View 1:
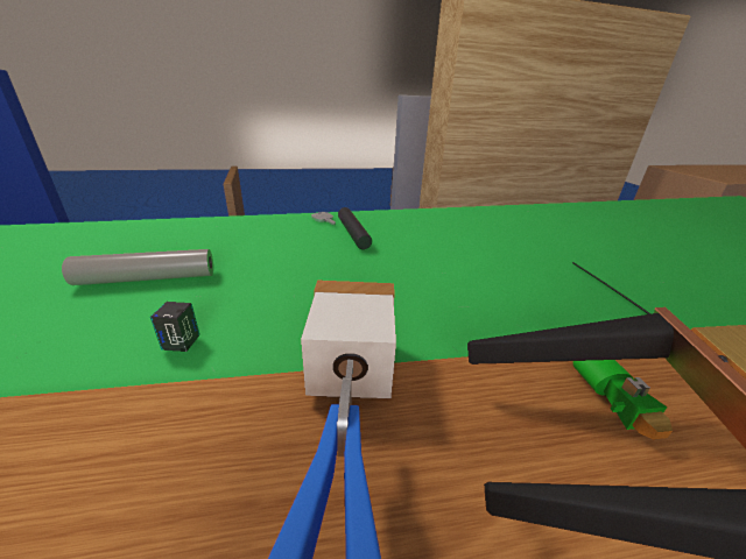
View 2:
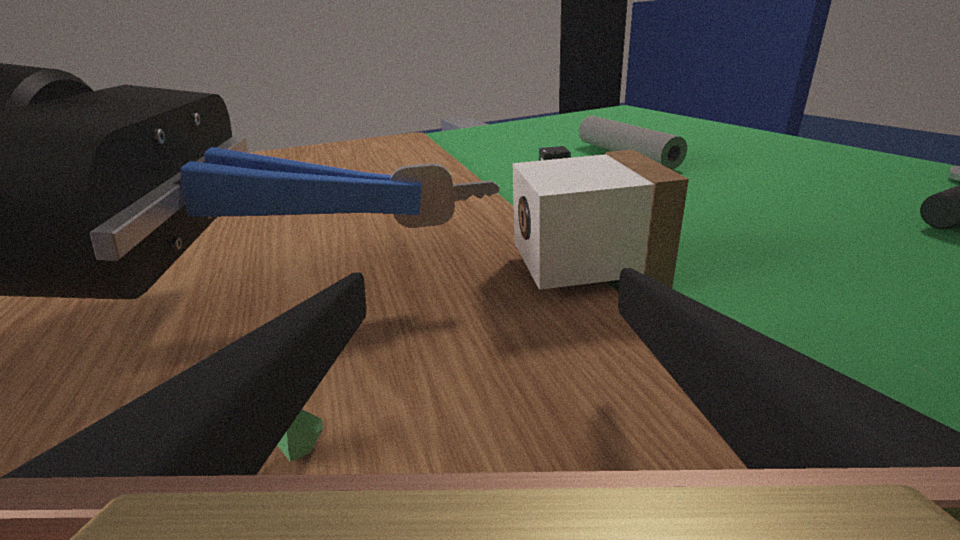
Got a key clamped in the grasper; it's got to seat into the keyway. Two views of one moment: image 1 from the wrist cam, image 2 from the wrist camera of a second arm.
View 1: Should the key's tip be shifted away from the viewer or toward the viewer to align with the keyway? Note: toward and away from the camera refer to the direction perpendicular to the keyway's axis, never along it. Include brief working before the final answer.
View 1: tip at (350,361), keyway at (350,368)
View 2: tip at (498,188), keyway at (522,218)
Let g be the gap along the axis, d the offset away from view 1's camera, and s the offset to the right in view 1
s ≈ -0.2 mm
In view 1 it looks -3.7 mm out along the axis: 0.7 g + 0.72 d = -3.7
In view 2 it looks 9.0 mm out along the axis: 0.98 g + 0.09 d - 0.19 s = 9.0
Solving: g = 10.6 mm, d = -15.4 mm
Answer: Away
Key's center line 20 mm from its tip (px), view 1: (347,391)
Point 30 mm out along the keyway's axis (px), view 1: (345,413)
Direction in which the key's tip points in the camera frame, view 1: [0.00, -0.50, 0.87]
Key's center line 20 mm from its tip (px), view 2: (453,193)
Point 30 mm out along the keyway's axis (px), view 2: (457,225)
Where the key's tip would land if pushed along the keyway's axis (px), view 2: (522,186)
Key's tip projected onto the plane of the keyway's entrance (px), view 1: (352,347)

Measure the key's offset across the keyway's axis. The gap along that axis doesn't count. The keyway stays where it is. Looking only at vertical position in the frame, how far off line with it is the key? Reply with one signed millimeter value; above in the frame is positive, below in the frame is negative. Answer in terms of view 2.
+14.2 mm

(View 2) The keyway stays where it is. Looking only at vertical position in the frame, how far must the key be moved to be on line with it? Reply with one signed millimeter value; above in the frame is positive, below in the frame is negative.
-14.2 mm
